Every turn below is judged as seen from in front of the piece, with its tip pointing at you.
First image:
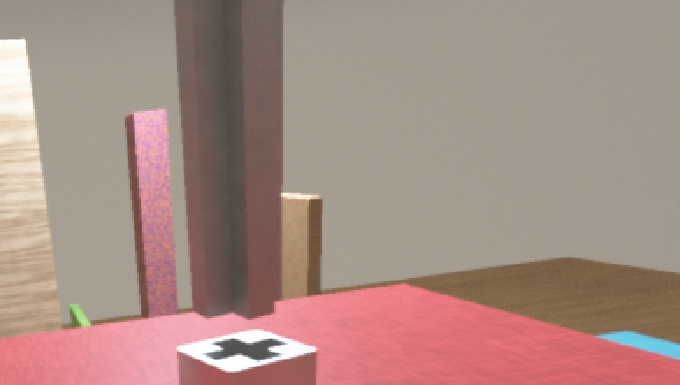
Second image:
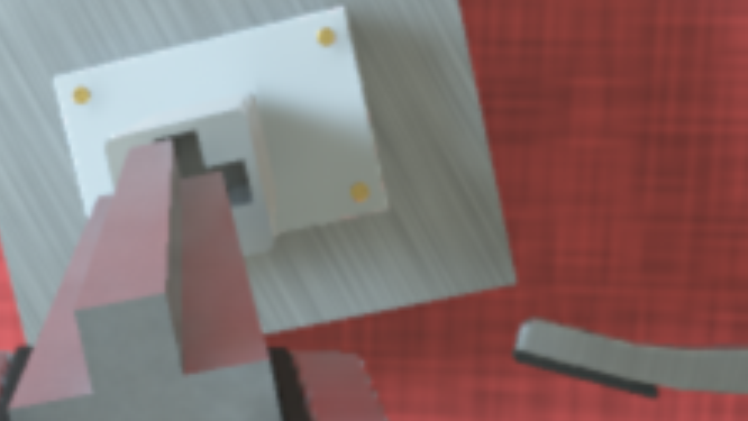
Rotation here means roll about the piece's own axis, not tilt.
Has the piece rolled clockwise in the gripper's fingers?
yes
